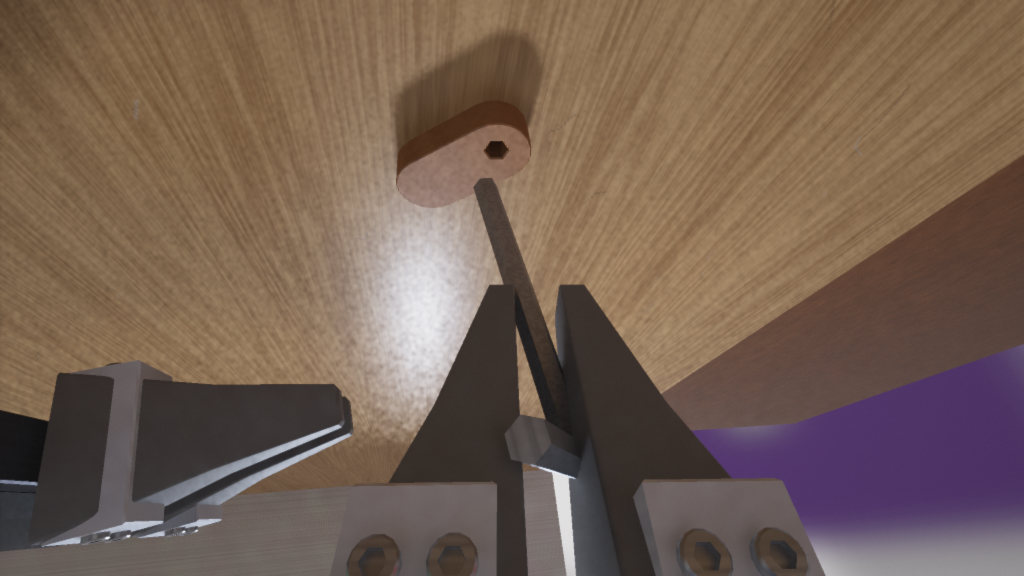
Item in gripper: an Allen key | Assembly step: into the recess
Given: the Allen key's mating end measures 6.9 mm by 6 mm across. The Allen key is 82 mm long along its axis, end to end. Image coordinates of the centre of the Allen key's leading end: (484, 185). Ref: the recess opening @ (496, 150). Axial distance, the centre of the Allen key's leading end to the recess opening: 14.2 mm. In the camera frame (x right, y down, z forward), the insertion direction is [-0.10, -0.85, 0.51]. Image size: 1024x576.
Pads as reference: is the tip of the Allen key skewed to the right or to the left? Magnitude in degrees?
Left, 14°
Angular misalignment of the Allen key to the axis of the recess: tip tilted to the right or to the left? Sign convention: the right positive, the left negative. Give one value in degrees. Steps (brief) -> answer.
Tip at (484, 185)
50 mm back along its center line: (534, 332)
If it were straight, that would be at (499, 344)
The difference has a component of 35.5 px to the right
At about 4.41 px/mm, that's 35.5 / 4.41 = 8.0 mm
Its rear end leans asin(8.0 / 50) = 9° that way, so its tip points to the left
So: -9
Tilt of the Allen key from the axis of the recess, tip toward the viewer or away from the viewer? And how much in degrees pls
Away, 3°
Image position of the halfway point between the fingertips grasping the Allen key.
(535, 301)
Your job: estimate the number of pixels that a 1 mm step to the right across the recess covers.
3.3
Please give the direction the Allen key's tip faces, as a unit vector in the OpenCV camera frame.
[-0.26, -0.79, 0.55]
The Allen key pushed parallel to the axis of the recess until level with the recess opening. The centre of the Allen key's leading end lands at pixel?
(481, 151)
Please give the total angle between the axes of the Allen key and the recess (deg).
10°
